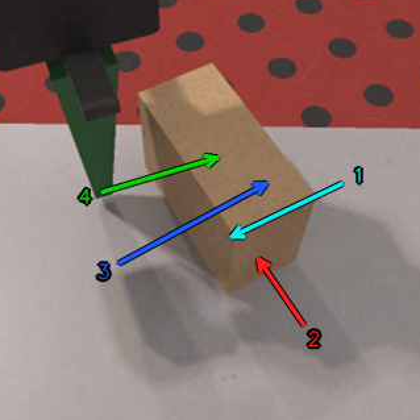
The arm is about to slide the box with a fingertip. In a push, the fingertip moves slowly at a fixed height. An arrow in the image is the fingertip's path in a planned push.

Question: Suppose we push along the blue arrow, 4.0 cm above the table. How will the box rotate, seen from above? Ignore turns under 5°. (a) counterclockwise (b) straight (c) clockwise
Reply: a
